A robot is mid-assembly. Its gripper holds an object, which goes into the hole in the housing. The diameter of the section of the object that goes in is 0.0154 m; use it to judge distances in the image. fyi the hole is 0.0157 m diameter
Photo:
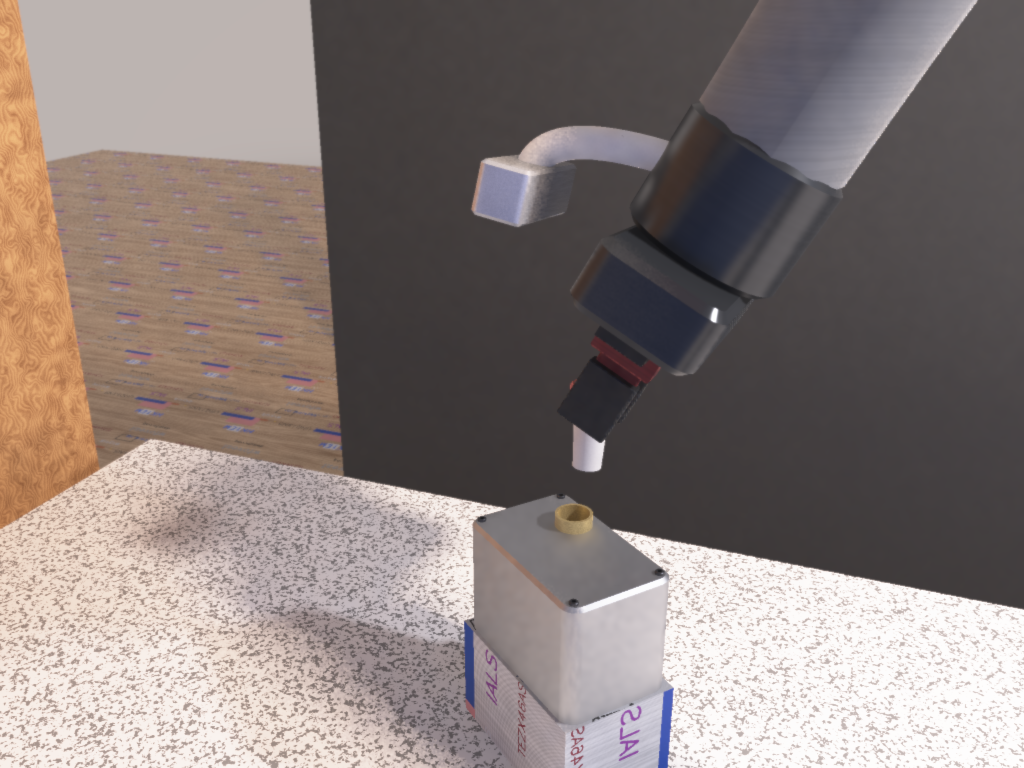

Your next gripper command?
Swing the object's tail end 3° left and 6° toward the camera, pivoting on its lower end. Shift the object 5.4 mm left and 5.2 mm away from the camera. Then guide it straight in.
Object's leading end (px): (586, 466)
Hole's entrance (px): (573, 512)
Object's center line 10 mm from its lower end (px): (588, 446)
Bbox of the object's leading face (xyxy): [572, 461, 600, 471]
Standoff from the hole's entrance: 28.3 mm
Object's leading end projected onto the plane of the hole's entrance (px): (585, 518)
